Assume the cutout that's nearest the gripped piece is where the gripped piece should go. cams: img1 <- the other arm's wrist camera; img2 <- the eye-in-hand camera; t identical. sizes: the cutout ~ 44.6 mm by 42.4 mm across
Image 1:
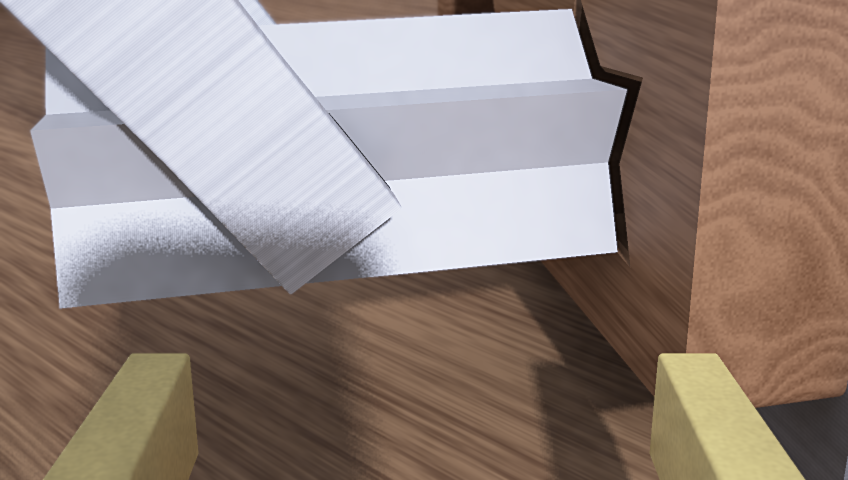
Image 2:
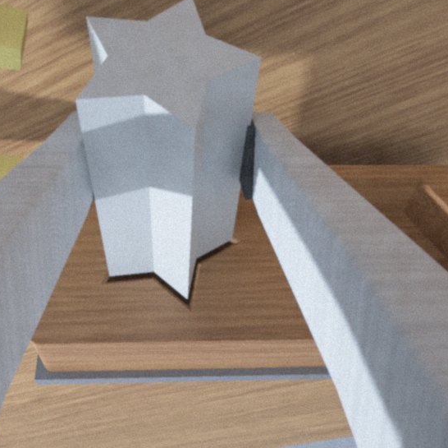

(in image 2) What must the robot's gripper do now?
It's lined up and straight, so push it straight in.
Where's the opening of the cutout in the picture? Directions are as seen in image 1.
(587, 139)
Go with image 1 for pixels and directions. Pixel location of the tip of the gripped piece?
(580, 141)
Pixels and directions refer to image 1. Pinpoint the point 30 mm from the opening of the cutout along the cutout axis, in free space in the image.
(411, 153)
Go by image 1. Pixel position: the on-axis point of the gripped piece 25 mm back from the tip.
(435, 152)
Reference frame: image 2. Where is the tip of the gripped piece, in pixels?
(166, 239)
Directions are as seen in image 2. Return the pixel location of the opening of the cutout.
(166, 241)
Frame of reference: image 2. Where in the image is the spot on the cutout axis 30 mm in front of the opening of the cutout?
(165, 192)
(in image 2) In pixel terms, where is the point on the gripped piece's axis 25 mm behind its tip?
(165, 198)
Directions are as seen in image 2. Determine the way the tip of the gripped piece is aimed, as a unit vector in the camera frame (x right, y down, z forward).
[-0.04, 0.60, 0.80]
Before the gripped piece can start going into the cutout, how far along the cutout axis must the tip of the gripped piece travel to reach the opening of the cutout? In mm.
1.1 mm
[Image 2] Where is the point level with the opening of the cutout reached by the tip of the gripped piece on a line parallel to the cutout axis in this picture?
(166, 241)
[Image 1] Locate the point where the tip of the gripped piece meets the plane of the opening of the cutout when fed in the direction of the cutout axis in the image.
(587, 141)
